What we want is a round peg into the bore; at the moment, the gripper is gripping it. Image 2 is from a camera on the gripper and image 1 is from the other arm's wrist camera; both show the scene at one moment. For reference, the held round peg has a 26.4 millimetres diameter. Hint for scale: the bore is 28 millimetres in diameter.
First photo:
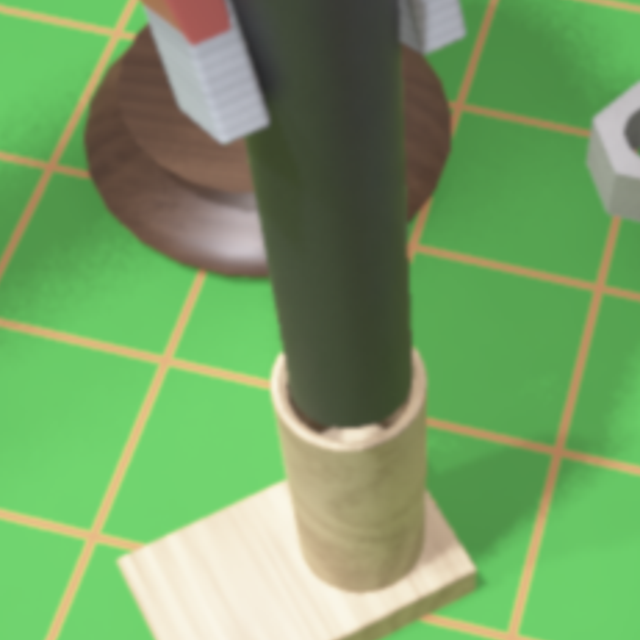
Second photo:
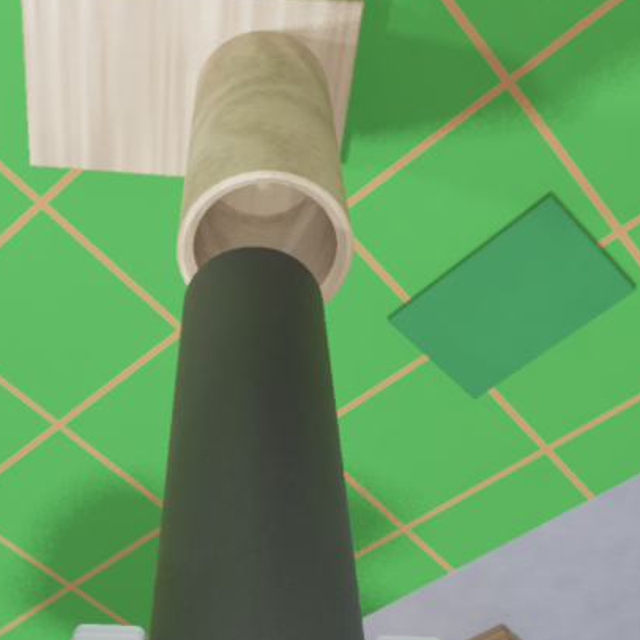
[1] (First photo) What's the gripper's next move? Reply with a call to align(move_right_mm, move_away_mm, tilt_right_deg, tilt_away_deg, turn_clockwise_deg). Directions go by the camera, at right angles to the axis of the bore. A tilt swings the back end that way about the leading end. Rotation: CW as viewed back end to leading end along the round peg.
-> align(-0.5, 5.8, 1, -2, 0)
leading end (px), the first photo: (351, 376)
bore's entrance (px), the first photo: (349, 381)
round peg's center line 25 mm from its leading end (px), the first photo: (343, 304)
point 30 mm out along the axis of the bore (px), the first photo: (342, 302)
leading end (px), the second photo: (253, 309)
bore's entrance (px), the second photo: (265, 253)
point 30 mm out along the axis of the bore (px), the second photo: (266, 343)
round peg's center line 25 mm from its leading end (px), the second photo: (253, 386)
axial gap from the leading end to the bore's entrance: 11.5 mm
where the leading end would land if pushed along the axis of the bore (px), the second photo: (252, 277)
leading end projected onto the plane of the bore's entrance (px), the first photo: (353, 404)
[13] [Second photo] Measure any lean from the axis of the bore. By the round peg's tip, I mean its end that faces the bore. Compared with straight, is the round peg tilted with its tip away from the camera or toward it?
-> It's tilted with its tip away from the camera.
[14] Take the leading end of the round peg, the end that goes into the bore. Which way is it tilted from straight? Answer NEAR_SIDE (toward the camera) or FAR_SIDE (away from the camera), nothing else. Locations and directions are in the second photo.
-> FAR_SIDE
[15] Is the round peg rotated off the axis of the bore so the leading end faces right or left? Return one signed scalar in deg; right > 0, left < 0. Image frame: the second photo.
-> 0
